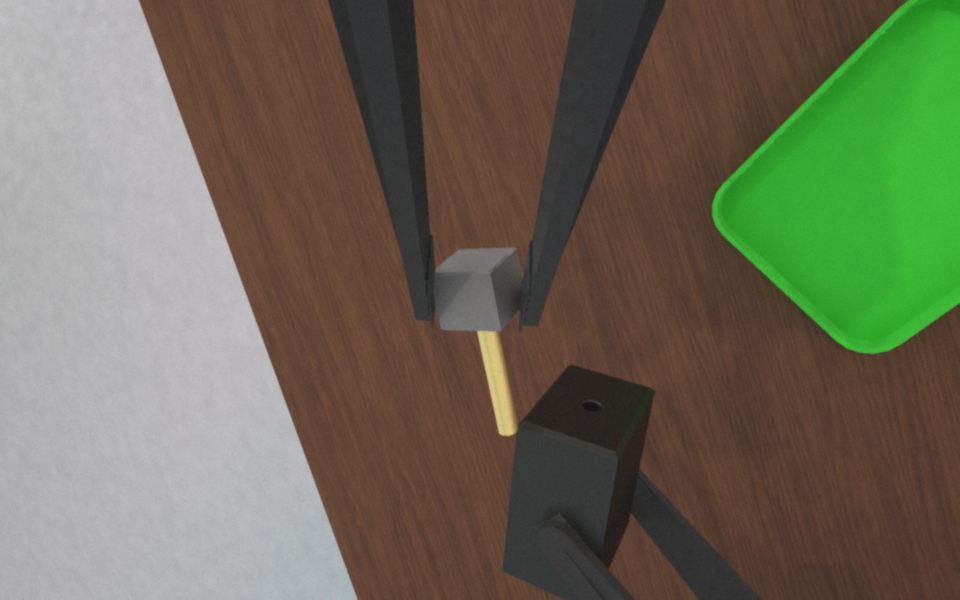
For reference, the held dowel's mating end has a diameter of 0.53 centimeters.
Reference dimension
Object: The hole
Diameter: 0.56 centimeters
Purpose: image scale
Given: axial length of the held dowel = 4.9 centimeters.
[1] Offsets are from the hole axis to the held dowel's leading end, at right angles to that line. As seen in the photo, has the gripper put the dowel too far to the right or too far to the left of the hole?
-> It has put it too far to the left.
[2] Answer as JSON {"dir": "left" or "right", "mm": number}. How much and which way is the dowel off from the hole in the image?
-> {"dir": "left", "mm": 22.5}
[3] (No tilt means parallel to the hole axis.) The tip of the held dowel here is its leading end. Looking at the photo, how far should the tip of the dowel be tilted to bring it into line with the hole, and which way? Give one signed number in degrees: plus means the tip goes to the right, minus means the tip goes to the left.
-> -14.5°
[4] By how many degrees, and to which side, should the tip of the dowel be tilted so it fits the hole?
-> 14.5° to the left
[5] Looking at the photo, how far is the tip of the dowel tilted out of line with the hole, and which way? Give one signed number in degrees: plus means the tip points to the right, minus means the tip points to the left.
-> 14.5°
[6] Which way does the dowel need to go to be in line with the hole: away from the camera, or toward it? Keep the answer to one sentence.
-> It needs to go away from the camera.
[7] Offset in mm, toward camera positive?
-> 23.7 mm
